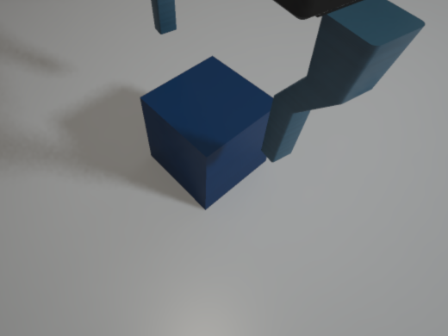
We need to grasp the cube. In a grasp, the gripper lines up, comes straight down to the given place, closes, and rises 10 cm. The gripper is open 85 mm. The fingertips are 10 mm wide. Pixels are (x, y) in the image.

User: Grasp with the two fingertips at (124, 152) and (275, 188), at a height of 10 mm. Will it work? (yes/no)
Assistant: no
